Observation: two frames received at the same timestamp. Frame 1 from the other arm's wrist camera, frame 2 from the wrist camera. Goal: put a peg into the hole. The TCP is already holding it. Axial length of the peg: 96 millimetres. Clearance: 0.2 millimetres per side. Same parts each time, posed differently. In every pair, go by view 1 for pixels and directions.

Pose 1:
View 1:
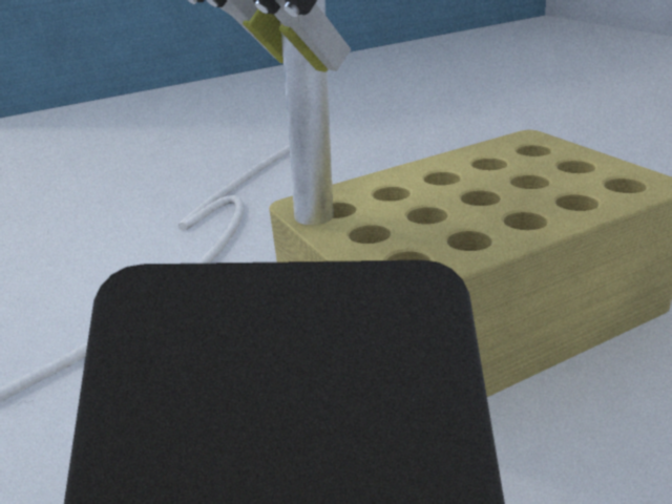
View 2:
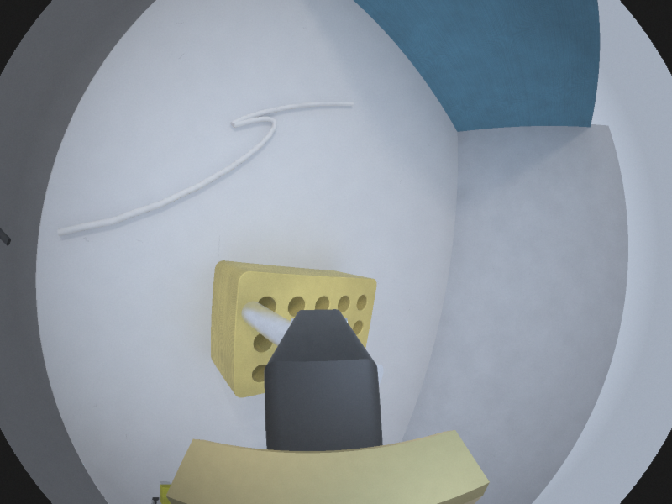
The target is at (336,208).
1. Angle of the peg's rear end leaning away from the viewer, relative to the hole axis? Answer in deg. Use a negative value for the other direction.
0
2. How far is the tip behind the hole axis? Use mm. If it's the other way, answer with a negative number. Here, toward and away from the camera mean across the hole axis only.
-7.4
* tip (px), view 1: (313,216)

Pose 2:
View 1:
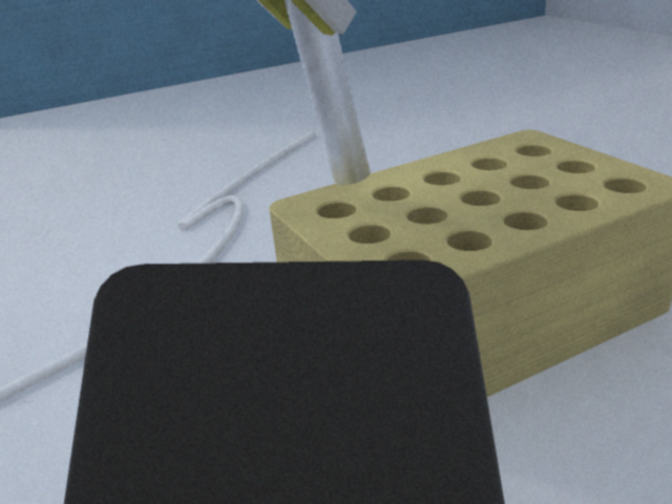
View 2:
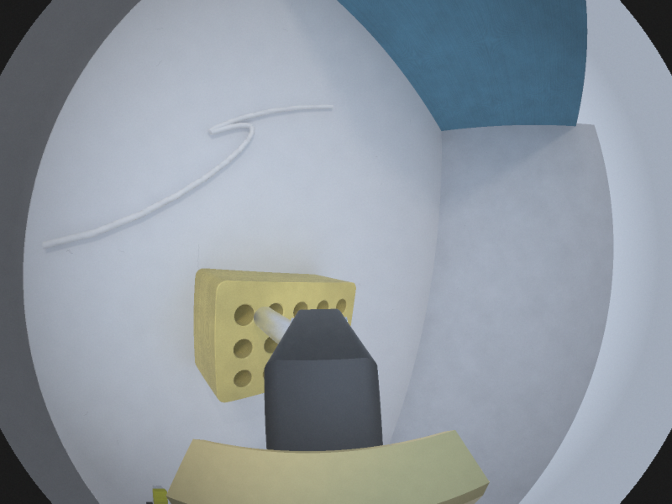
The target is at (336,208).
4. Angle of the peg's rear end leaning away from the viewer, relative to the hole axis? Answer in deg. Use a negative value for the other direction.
-3
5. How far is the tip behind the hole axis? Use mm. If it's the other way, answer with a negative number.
5.7
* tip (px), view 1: (351,175)

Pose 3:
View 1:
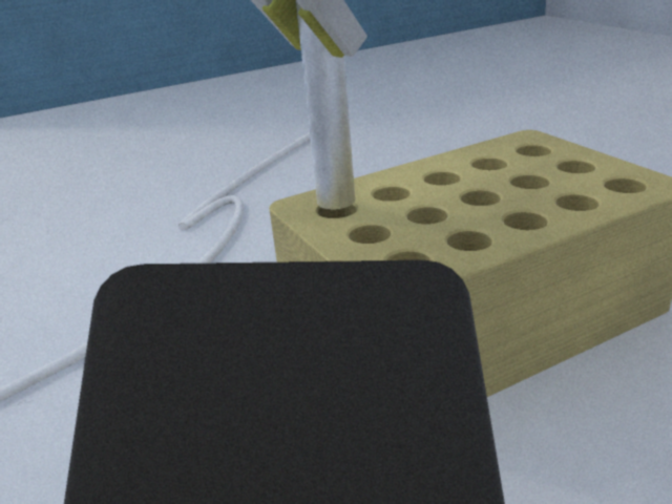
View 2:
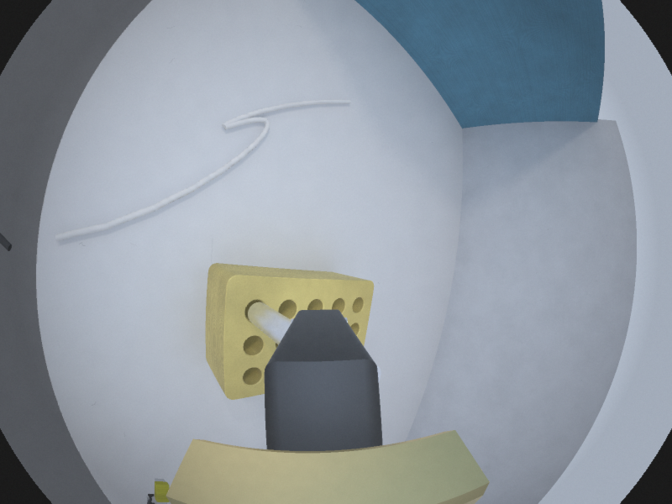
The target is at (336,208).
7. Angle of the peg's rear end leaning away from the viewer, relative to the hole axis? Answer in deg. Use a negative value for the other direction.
0
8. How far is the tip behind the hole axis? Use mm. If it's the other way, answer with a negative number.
0.0
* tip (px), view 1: (336,201)

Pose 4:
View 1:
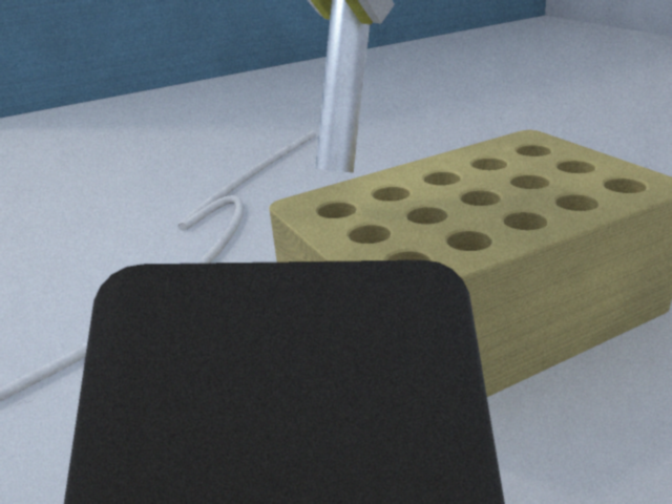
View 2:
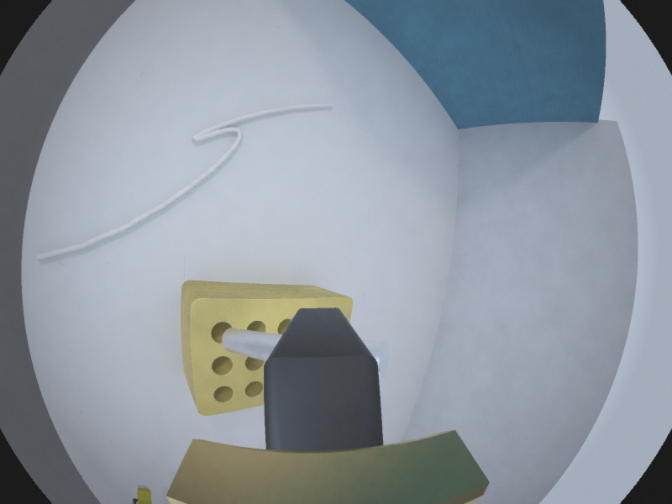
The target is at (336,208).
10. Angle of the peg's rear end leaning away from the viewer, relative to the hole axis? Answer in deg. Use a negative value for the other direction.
21
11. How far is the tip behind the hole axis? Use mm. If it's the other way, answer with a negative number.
2.4
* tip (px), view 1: (334,170)

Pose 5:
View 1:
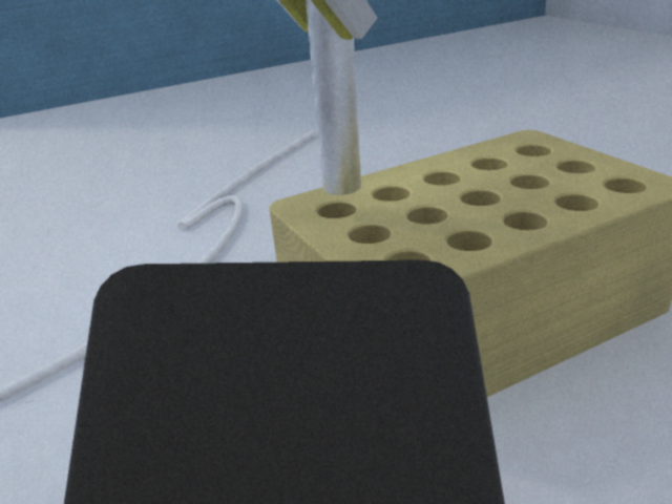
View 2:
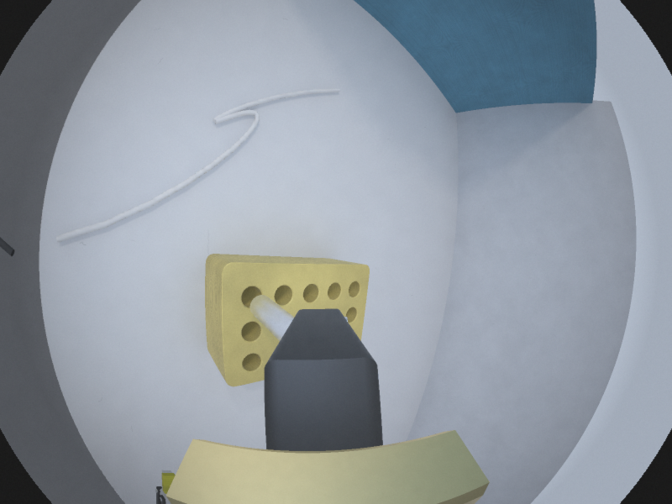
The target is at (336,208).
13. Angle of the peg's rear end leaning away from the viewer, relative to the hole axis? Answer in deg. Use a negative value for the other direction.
-5
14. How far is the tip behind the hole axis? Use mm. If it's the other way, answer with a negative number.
-2.0
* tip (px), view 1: (341,185)
